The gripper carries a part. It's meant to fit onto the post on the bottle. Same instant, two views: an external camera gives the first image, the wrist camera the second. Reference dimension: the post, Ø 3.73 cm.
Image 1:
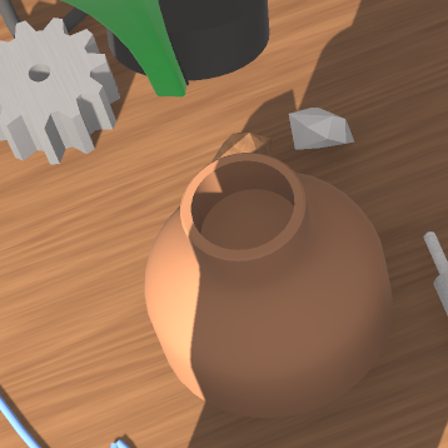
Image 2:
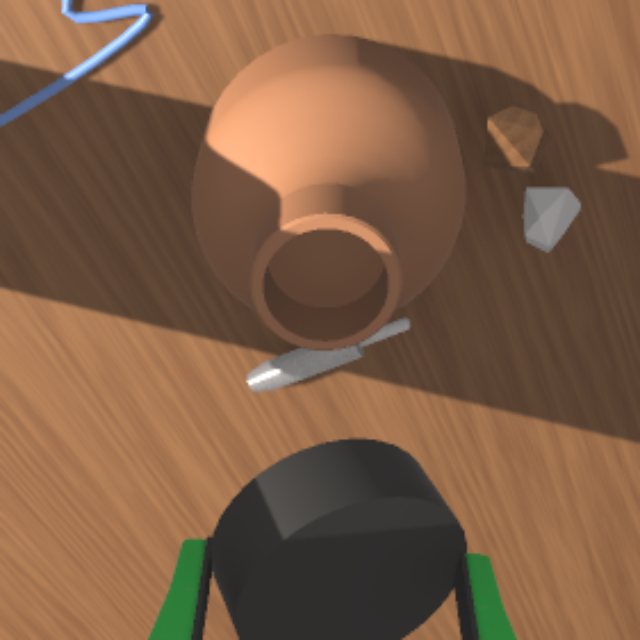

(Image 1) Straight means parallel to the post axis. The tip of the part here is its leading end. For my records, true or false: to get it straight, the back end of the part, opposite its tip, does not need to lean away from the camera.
True

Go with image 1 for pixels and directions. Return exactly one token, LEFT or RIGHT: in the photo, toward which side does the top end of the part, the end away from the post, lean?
RIGHT

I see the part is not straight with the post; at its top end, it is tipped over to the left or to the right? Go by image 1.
It is tipped to the right.
